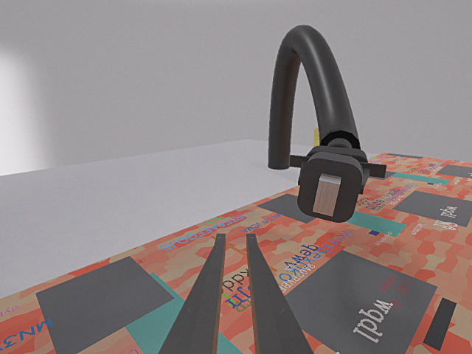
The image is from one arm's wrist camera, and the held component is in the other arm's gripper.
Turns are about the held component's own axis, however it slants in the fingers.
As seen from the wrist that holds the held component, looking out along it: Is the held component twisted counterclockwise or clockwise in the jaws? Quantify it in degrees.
Counterclockwise, 4.5°
